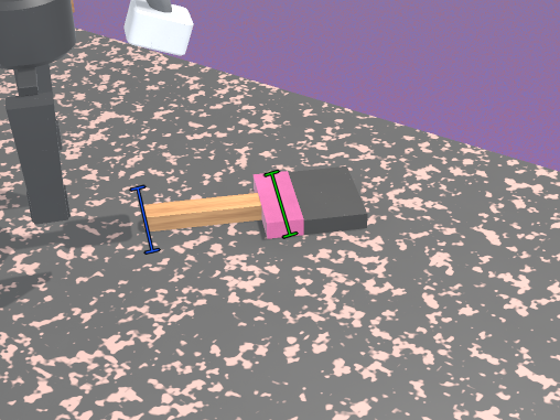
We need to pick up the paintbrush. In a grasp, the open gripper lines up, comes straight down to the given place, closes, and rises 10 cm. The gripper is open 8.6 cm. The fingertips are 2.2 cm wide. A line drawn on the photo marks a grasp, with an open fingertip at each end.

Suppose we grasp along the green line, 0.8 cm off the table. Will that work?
Yes
